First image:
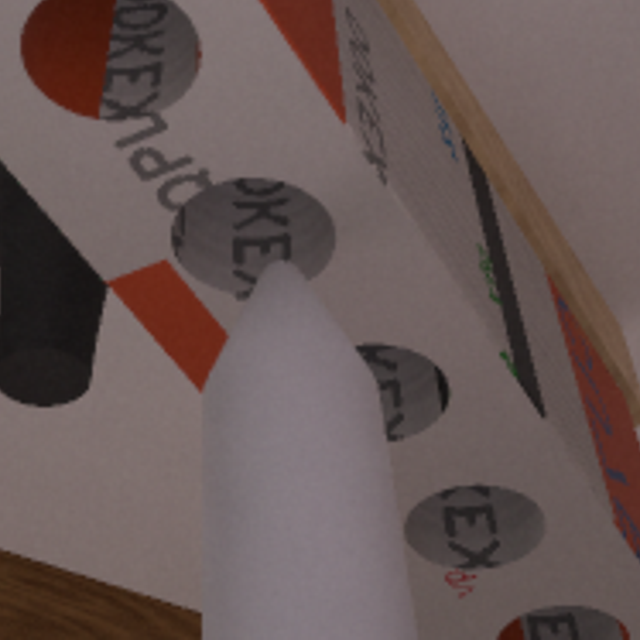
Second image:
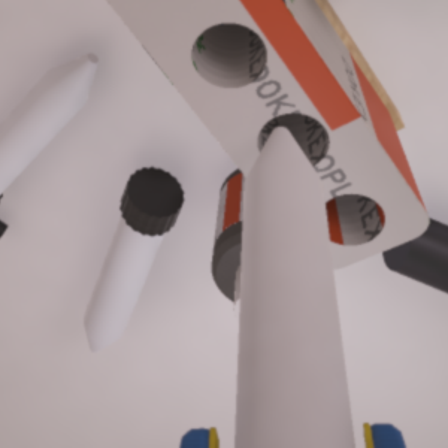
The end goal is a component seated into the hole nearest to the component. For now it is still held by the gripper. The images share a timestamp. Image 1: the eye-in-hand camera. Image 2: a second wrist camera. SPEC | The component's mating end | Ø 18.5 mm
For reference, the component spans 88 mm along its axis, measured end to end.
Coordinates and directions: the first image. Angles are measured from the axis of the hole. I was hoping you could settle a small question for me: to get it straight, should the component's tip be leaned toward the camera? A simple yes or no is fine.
Yes
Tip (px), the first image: (280, 275)
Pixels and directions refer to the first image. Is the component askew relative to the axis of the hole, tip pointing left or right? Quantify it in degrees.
Left, 2 deg
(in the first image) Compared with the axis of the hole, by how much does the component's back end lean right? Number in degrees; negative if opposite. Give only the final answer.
2
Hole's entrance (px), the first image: (253, 238)
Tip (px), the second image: (280, 133)
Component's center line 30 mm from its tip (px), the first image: (300, 525)
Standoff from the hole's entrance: 1.4 mm
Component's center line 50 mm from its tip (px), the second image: (290, 354)
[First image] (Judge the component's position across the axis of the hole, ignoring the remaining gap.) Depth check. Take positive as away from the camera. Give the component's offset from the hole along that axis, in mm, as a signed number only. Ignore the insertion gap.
+4.5
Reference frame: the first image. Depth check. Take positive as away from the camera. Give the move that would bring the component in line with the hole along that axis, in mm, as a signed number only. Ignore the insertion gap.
-4.5
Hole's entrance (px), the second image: (293, 142)
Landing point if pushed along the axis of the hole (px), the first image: (280, 265)
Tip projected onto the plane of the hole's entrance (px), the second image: (280, 129)
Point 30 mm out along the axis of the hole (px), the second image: (304, 245)
